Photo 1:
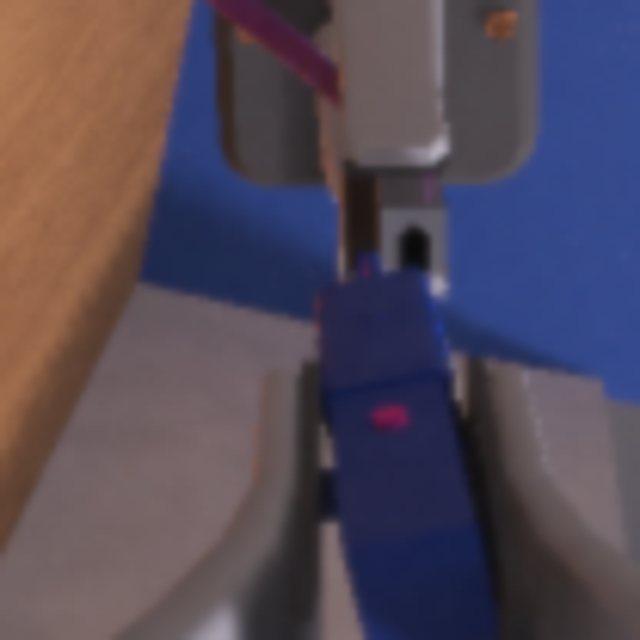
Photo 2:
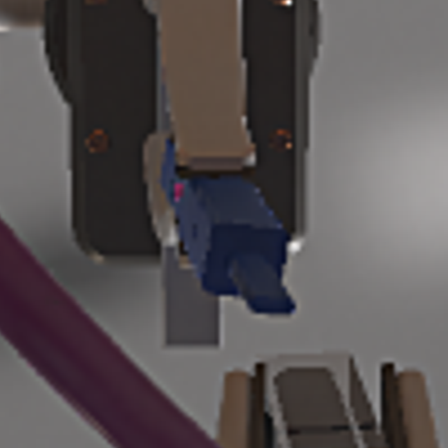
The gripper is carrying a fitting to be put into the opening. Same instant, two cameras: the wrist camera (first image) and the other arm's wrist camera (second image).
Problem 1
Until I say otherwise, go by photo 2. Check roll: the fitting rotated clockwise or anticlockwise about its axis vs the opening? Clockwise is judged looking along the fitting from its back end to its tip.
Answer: Anticlockwise
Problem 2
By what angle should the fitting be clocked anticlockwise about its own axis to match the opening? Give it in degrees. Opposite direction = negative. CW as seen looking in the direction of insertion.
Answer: -11
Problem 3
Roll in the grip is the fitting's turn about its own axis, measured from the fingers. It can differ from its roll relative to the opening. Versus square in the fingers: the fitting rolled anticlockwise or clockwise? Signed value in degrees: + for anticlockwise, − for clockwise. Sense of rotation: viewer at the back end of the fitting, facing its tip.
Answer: 11
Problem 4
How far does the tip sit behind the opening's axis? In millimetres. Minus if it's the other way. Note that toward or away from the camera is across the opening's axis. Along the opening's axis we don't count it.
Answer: -4.8
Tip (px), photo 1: [372, 278]
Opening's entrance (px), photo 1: [413, 254]
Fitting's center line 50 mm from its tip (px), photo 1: [403, 478]
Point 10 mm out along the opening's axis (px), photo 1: [417, 292]
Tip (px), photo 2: [272, 306]
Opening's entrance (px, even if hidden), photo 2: [304, 380]
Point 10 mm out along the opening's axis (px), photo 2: [293, 344]
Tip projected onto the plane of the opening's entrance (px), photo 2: [283, 346]
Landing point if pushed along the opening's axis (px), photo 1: [370, 235]
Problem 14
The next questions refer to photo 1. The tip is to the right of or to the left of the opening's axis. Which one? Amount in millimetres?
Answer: Left, 4.3 mm
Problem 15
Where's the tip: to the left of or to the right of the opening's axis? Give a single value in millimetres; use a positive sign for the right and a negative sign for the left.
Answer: -4.3
